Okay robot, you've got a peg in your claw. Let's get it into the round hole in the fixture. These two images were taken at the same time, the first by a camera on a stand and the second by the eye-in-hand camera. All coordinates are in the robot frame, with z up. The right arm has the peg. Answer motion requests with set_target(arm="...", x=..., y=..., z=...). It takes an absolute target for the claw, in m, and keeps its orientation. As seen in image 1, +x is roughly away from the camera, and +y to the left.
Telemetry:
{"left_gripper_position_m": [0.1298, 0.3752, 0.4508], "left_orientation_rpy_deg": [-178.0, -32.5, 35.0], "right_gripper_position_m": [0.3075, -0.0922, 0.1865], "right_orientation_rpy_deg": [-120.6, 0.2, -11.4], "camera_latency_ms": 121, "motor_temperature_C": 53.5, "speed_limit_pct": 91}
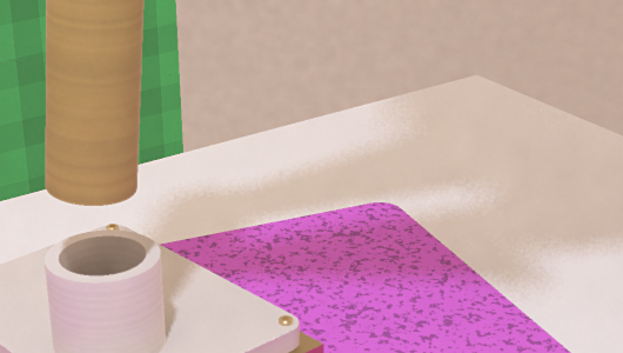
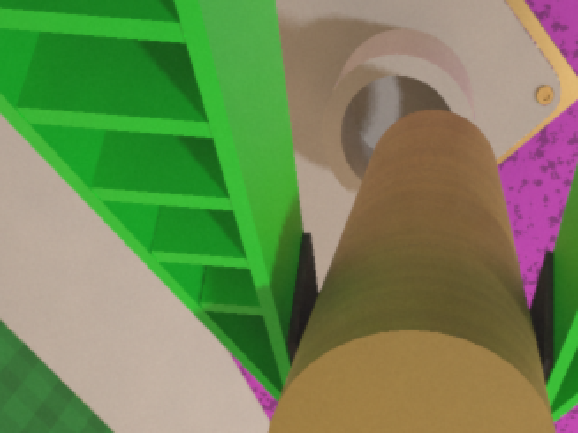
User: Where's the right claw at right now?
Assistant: [0.3075, -0.0922, 0.1865]
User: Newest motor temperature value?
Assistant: 53.5 C
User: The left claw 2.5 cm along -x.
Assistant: set_target(arm="left", x=0.1048, y=0.3752, z=0.4508)
